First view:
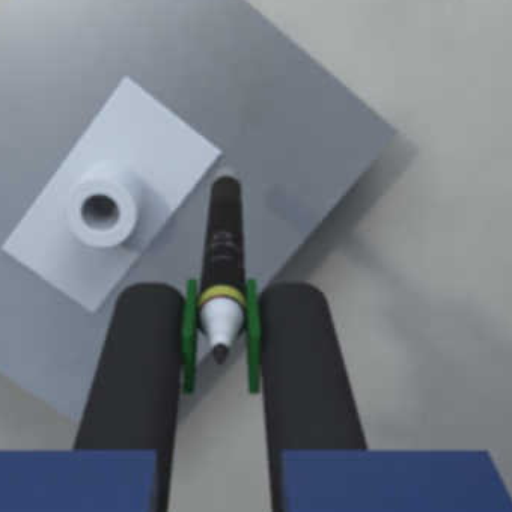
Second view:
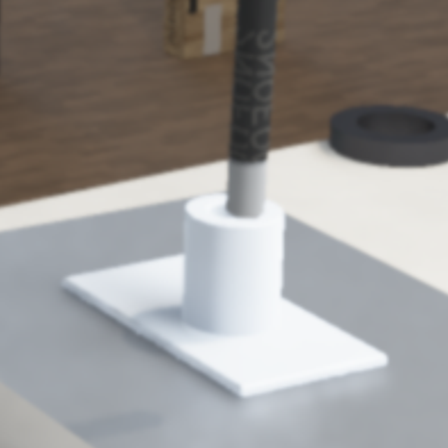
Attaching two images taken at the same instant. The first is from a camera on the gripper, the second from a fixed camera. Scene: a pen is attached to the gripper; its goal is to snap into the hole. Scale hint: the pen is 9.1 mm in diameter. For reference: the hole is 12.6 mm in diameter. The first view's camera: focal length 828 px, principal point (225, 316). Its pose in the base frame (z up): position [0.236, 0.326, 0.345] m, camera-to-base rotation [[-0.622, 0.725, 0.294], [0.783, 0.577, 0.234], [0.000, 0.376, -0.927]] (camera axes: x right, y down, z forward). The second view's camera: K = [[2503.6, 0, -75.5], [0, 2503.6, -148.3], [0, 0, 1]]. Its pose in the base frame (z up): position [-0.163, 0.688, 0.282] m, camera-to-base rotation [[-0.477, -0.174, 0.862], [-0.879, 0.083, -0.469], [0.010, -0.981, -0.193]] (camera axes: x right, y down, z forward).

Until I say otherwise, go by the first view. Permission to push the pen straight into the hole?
Not yet. Shift the pen 42.0 mm left and 14.2 mm down in the image. Then slide it straight in.
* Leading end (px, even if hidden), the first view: (226, 181)
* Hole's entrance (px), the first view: (100, 213)
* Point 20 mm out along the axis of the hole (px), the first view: (91, 230)
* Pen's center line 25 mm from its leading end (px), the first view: (225, 199)
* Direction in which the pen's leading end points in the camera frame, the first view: [0.01, -0.36, 0.93]
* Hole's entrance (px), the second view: (234, 209)
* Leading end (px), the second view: (244, 214)
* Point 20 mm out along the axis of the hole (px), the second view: (236, 131)
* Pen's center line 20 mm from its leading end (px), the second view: (249, 130)
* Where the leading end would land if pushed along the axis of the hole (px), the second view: (242, 273)
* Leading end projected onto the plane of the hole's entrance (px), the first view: (226, 171)
